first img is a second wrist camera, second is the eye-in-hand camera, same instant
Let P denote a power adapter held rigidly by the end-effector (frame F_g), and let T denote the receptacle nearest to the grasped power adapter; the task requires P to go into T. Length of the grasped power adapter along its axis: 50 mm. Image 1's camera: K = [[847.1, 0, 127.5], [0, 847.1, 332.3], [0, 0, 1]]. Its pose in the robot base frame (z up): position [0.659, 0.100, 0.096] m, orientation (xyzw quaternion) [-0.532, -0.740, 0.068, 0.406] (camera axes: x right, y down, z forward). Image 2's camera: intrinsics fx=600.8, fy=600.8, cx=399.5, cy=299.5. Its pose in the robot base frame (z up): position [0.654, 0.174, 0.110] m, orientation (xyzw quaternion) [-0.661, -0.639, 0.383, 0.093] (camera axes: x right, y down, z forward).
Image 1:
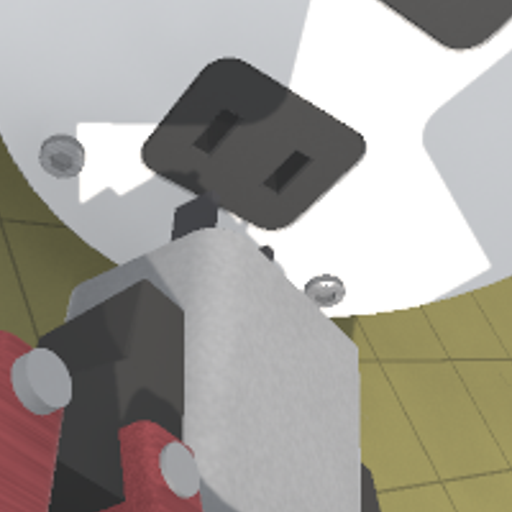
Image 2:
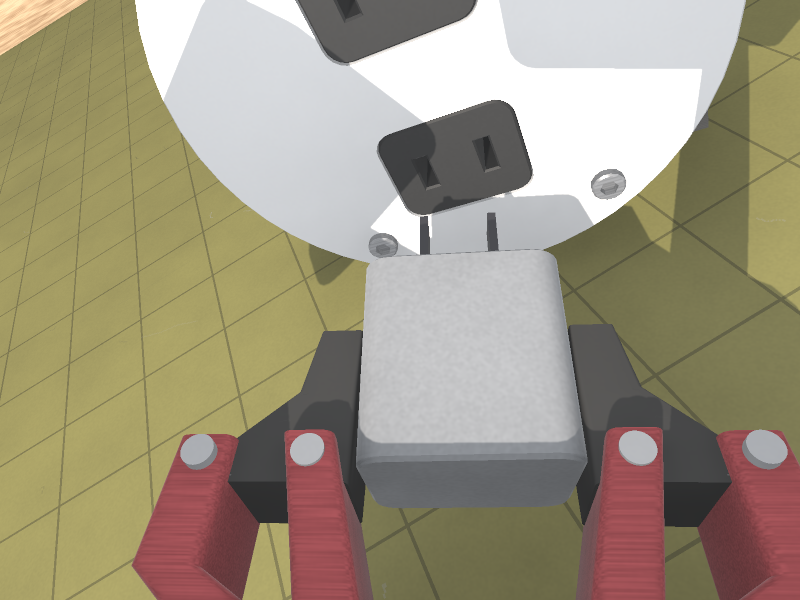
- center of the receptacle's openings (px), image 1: (251, 153)
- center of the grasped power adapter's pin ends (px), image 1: (225, 227)
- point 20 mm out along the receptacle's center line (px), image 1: (259, 250)
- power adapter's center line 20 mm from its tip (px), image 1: (213, 347)
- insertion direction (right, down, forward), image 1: [0.05, -0.76, 0.65]
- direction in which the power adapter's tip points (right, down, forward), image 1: [0.14, -0.82, 0.56]
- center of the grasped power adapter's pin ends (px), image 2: (457, 223)
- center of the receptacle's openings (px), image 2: (456, 163)
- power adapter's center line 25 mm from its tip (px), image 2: (463, 336)
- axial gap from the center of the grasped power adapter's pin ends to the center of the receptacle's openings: 12.1 mm
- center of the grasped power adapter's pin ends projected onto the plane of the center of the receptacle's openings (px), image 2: (456, 183)
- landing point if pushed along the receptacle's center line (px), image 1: (223, 171)
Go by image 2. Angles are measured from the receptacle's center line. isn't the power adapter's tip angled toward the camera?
yes
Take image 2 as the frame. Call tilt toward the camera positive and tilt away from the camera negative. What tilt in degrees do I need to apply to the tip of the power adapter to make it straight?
-8°
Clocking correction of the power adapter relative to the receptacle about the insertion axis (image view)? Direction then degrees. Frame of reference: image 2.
CCW 17 deg
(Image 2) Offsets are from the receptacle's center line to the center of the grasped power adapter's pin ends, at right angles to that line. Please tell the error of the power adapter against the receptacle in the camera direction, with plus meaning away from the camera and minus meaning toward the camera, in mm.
+5.0 mm
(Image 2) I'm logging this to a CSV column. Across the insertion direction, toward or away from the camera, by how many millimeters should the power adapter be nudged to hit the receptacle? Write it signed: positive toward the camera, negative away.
5.0
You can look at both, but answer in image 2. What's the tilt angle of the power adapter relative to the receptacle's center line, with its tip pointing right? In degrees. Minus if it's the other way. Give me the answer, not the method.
-1
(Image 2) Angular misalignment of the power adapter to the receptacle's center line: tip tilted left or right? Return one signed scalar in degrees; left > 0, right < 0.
1
